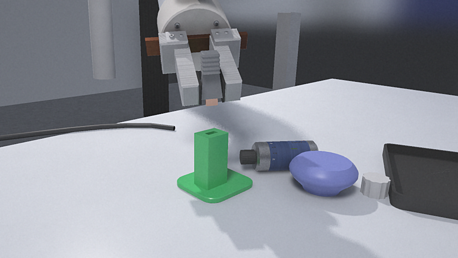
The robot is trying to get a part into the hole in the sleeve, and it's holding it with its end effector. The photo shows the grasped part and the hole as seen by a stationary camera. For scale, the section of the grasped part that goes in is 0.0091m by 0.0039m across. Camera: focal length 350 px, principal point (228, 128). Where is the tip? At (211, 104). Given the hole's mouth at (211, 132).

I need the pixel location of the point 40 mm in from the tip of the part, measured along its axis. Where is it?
(209, 53)
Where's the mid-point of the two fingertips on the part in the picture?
(212, 94)
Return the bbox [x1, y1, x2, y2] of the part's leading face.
[205, 103, 217, 106]
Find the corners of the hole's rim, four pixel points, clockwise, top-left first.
(204, 133), (214, 130), (218, 132), (208, 134)
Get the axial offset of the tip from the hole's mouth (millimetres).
20 mm
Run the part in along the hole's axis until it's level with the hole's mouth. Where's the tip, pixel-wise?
(211, 130)
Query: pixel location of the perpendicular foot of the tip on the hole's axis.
(211, 107)
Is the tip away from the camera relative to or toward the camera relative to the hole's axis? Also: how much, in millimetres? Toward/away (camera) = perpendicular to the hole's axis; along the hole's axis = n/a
Can't tell exactly from this view: somewhere between 2 mm away and 13 mm away. A closer look or another angle would help.
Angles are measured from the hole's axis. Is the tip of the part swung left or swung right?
It's swung right.
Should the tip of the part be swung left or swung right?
It should be swung left.
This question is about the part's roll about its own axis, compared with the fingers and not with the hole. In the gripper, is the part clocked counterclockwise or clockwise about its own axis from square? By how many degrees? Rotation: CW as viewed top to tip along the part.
Can't tell exactly from this view: probably between 5 degrees clockwise and 35 degrees counterclockwise. A closer look or another angle would help.
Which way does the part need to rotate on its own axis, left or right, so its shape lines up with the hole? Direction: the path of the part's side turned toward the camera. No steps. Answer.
right
